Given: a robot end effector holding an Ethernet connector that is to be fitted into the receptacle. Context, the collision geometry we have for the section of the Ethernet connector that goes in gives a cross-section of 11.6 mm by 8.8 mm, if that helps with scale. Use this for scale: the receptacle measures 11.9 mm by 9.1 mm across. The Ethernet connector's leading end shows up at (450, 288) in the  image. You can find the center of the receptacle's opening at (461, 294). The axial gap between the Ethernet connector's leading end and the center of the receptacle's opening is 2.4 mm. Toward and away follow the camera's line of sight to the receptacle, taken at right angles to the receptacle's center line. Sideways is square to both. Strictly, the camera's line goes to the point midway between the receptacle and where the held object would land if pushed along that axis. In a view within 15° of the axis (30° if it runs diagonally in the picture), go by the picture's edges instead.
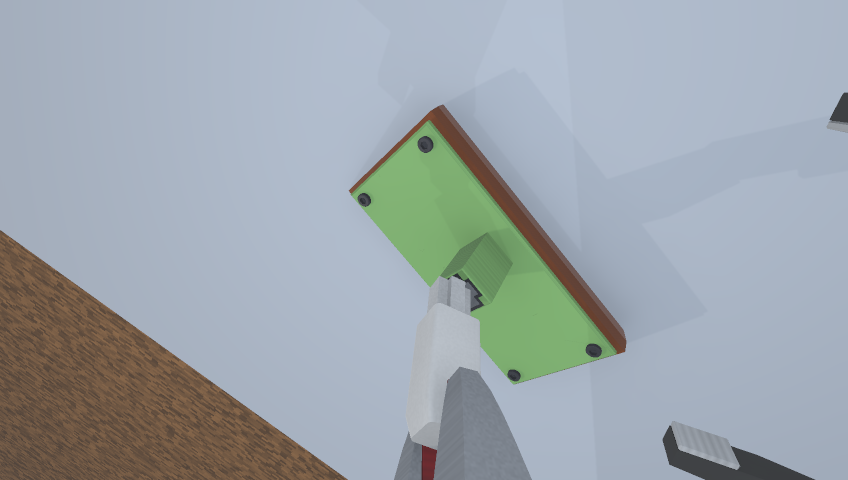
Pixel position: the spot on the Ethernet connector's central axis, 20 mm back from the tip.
(447, 336)
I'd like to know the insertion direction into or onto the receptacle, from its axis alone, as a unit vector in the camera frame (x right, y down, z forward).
[0.44, -0.49, 0.76]
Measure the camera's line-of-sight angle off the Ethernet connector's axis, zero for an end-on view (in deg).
44
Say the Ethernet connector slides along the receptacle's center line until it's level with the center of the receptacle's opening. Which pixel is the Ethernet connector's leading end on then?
(452, 284)
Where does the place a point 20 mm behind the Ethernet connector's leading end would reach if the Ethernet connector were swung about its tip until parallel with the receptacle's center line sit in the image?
(423, 327)
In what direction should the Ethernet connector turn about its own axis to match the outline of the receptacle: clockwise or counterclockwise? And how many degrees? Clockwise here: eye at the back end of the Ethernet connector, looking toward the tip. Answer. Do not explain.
15° clockwise
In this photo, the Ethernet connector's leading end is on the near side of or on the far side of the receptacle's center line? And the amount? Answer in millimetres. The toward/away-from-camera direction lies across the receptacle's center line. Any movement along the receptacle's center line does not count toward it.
1.5 mm to the near side
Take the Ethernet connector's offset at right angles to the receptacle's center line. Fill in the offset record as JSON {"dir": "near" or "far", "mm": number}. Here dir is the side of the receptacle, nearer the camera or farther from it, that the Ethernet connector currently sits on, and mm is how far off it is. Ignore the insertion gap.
{"dir": "near", "mm": 1.5}
